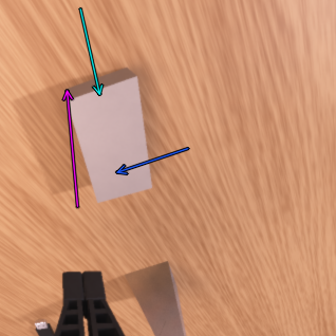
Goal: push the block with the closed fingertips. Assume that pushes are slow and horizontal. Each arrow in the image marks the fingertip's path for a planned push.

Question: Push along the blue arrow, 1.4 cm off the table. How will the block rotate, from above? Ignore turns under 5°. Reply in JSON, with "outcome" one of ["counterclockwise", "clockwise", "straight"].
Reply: {"outcome": "clockwise"}
